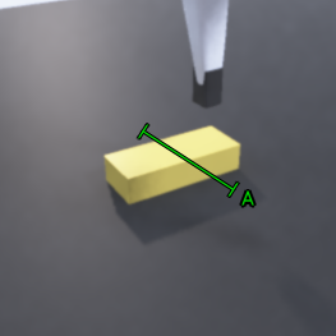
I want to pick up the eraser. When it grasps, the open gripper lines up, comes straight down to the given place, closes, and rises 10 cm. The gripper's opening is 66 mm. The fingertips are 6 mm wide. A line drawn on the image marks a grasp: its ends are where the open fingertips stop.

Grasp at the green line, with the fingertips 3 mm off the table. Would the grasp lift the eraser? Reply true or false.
true
